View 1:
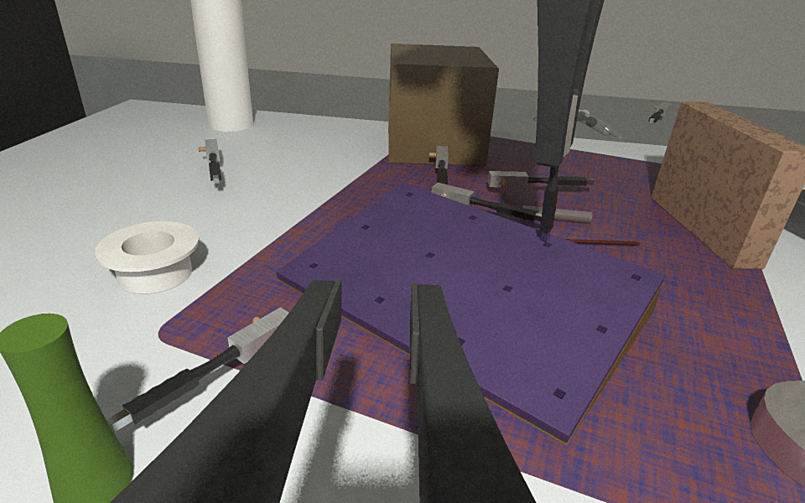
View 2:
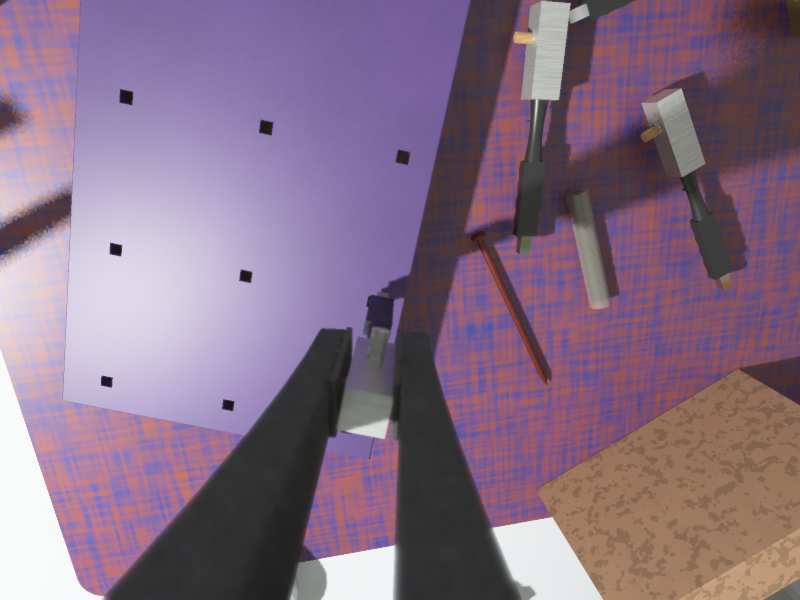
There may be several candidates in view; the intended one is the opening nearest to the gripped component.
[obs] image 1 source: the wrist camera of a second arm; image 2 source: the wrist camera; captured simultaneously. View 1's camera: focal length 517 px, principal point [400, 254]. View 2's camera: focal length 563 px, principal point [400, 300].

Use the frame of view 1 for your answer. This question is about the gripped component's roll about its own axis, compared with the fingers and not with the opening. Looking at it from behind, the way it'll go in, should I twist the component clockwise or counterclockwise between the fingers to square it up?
counterclockwise
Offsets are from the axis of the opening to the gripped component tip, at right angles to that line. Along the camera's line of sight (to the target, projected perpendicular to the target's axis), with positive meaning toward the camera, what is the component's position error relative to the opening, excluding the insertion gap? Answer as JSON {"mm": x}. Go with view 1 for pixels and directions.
{"mm": -3.4}
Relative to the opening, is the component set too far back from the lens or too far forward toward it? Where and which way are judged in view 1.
Too far back from the lens, 3.4 mm.
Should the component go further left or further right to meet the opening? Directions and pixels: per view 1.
right
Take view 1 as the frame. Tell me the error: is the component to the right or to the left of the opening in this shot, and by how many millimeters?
To the left, 1.4 millimeters
